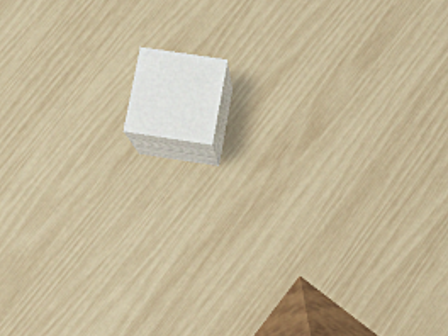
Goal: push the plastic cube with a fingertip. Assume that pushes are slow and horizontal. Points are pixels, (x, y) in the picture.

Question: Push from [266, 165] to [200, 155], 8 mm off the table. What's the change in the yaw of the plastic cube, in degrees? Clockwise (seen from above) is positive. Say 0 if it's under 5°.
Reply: 27
